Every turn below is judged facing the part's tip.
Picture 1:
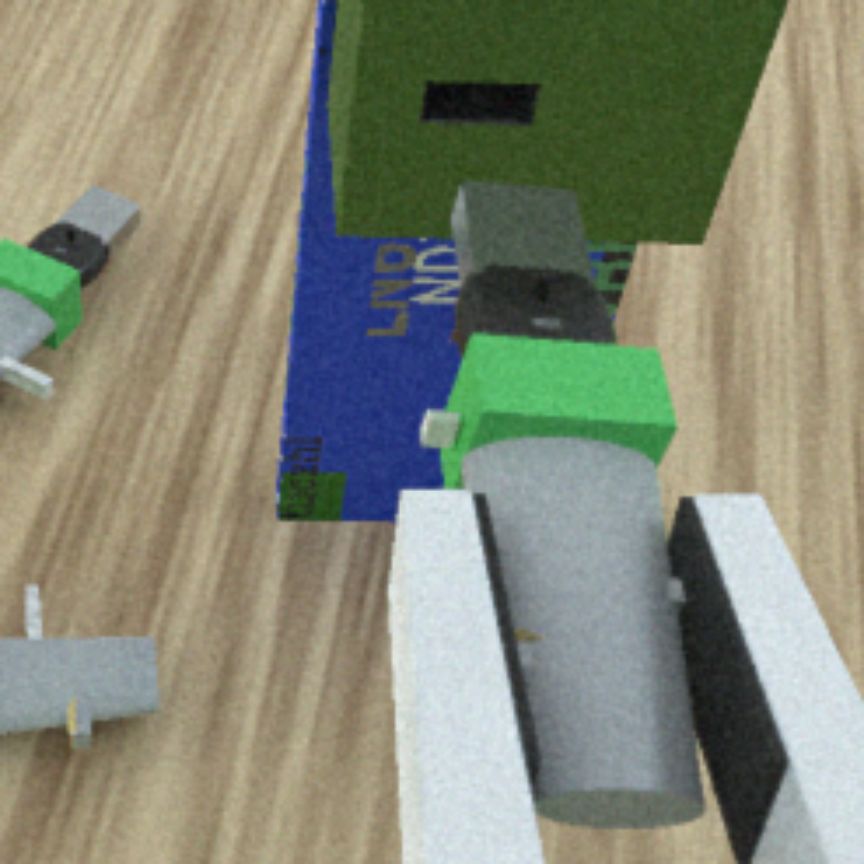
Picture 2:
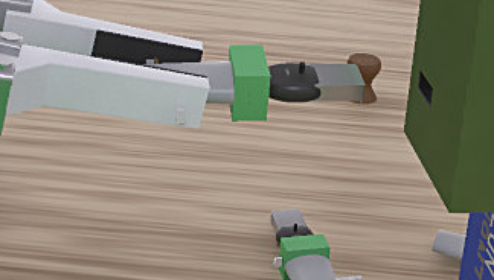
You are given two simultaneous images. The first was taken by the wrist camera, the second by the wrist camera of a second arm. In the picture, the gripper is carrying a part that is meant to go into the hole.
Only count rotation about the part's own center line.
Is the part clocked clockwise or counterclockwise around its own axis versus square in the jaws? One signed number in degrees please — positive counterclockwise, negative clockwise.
5
